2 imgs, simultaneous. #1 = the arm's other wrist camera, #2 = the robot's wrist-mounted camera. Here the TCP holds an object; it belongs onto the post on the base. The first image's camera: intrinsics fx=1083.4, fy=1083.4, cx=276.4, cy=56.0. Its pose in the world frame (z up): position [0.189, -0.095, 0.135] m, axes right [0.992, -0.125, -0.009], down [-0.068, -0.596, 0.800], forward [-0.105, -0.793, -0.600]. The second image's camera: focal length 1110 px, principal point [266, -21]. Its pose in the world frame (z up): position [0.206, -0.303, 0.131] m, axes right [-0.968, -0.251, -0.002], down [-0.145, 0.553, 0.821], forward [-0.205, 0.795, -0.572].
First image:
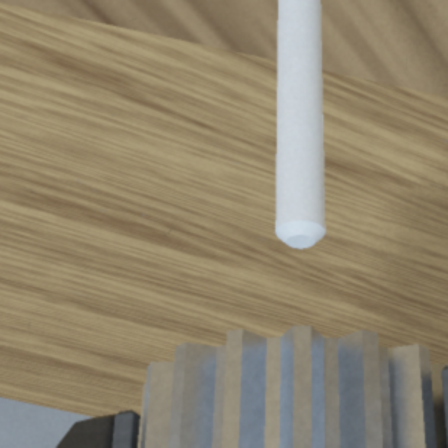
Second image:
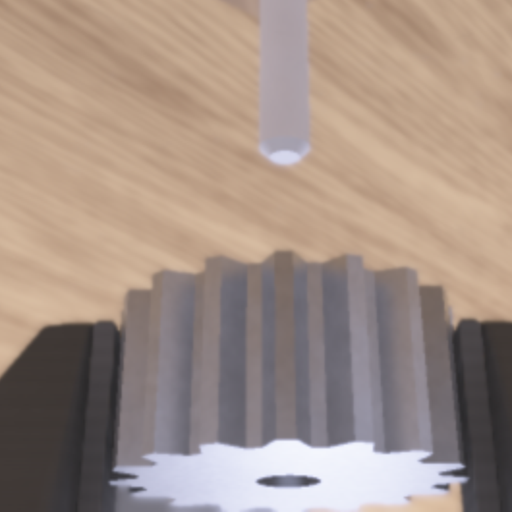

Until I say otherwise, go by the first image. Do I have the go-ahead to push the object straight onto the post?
Yes. It's lined up and straight, so guide it straight on.
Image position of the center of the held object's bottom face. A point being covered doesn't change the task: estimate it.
[301, 388]
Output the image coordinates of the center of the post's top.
[300, 241]
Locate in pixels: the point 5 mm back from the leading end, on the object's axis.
[301, 438]
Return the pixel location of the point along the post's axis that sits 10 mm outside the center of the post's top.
[300, 328]
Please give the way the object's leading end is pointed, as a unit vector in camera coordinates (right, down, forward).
[0.01, -0.80, 0.60]
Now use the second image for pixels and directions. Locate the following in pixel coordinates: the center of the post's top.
[284, 157]
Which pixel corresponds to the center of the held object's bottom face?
[286, 311]
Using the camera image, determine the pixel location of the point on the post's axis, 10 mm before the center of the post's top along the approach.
[285, 249]
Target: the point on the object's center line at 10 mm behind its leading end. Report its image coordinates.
[287, 420]
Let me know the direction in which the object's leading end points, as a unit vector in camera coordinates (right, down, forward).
[0.00, -0.82, 0.57]
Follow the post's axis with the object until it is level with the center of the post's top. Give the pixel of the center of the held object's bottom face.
[284, 157]
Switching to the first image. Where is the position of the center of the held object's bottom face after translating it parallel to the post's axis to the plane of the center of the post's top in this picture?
[300, 241]
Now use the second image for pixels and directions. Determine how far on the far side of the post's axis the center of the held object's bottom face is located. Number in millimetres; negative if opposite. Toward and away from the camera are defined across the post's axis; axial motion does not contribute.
-0.1
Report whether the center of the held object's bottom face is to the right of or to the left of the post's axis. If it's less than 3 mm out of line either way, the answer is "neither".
neither
